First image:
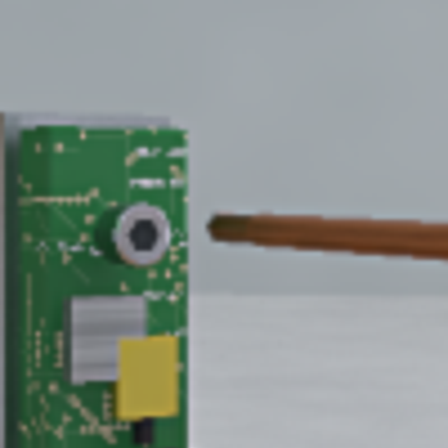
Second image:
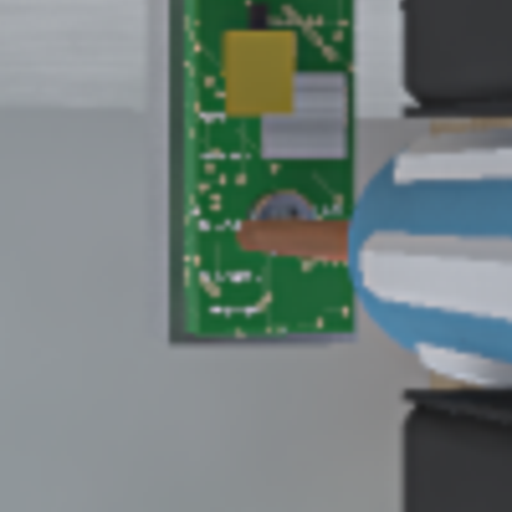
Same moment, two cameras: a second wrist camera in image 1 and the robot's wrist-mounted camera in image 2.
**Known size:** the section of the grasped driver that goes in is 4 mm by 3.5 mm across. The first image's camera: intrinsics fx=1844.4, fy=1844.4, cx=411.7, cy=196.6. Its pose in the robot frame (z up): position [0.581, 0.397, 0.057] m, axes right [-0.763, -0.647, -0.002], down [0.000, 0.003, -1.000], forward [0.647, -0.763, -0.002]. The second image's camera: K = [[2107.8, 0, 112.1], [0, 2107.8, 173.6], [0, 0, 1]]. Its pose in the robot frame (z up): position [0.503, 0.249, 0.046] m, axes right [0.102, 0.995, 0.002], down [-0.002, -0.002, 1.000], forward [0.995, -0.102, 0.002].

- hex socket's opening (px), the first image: (144, 235)
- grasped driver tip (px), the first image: (219, 227)
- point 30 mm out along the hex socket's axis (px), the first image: (274, 240)
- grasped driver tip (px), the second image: (251, 234)
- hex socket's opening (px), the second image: (285, 223)
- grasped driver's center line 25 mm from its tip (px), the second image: (305, 238)
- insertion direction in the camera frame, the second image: [-0.12, 0.00, 0.99]
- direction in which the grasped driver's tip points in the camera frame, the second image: [-0.16, 0.01, 0.99]
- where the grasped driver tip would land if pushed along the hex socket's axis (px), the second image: (238, 232)
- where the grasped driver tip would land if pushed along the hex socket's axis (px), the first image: (184, 226)

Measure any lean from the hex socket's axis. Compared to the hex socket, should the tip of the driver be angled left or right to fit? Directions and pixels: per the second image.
Right.

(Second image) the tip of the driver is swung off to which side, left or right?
left

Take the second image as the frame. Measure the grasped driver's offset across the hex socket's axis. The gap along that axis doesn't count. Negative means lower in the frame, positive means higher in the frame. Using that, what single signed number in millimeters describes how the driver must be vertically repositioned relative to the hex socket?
+1 mm

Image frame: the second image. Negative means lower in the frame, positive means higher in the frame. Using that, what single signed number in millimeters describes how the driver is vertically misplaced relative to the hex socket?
-1 mm

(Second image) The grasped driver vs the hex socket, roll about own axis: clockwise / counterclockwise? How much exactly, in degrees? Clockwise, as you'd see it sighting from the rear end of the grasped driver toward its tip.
Unclear from this view: probably between 25 degrees clockwise and 12 degrees counterclockwise. A closer look or another angle would help.

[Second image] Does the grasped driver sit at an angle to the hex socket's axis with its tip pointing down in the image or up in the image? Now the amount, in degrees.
1 degree down

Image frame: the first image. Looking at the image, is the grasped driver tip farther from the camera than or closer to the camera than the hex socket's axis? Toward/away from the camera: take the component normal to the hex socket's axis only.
farther

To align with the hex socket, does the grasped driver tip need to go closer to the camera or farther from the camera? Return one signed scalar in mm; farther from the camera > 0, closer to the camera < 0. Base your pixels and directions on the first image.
-6
